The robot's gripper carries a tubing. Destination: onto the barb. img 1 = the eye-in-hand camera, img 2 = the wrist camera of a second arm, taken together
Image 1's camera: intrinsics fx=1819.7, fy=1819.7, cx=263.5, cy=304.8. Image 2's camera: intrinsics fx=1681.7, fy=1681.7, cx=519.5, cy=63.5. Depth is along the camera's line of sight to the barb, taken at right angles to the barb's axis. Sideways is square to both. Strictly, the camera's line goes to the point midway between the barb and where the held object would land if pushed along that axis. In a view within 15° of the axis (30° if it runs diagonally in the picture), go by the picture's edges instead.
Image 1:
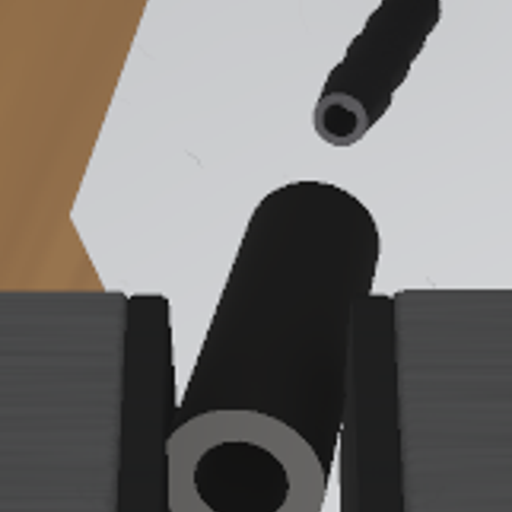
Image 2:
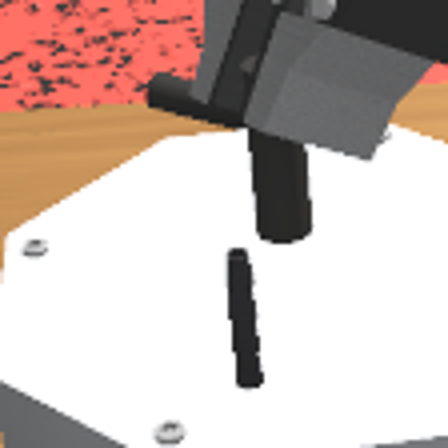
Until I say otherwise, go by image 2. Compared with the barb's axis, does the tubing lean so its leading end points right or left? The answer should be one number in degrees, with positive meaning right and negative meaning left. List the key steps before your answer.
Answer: Leading end at (285, 231)
10 mm back along its center line: (280, 177)
If it were straight, that would be at (281, 180)
The difference has a component of 0.2 px left
At about 6.21 px/mm, that's 0.2 / 6.21 = 0.0 mm
Its rear end leans asin(0.0 / 10) = 0° that way
Final answer: 0

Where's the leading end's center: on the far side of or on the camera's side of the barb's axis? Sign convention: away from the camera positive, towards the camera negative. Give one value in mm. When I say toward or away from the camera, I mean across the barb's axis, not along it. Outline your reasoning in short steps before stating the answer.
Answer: Image 2: leading end at (285, 231), barb at (237, 253)
Image 1: leading end at (313, 240), barb at (339, 120)
Let g be the gap along the axis, d the offset away from image 2's camera, and s the offset to the right in image 2
s ≈ 8.1 mm
In image 2 it looks 2.6 mm out along the axis: 0.83 g + 0.56 d - 0.01 s = 2.6
In image 1 it looks 3.0 mm across the axis (right is positive): 0.99 d + 0.13 s = 3.0
Solving: g = 1.9 mm, d = 2.0 mm
Final answer: 2.0

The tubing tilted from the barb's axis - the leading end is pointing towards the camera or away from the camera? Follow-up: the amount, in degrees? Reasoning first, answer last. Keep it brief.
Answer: Leading end at (285, 231)
10 mm back along its center line: (280, 177)
If it were straight, that would be at (281, 180)
The difference has a component of 3.5 px away from the camera
At about 3.25 px/mm, that's 3.5 / 3.25 = 1.1 mm
Its rear end leans asin(1.1 / 10) = 6° that way, so its leading end points towards the camera
Final answer: towards, 6°

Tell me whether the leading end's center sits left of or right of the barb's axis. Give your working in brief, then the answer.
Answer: Leading end at (285, 231), barb at (237, 253)
Gap along the axis ≈ 2.0 mm
Pushed straight on, it lands at (286, 241)
Its miss has a component of 50.0 px right
Scale that way ≈ 6.14 px/mm
Offset = 50.0 / 6.14 = 8.1 mm
Final answer: right

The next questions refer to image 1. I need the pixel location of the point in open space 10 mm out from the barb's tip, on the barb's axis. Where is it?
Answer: (305, 173)

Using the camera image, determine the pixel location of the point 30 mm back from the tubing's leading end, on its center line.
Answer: (241, 480)

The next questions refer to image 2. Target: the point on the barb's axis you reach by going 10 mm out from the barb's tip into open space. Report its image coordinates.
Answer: (231, 202)

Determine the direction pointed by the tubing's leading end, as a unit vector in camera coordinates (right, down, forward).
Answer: [0.03, 0.92, 0.38]

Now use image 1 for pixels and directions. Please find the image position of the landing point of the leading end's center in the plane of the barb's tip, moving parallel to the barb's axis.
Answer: (320, 229)
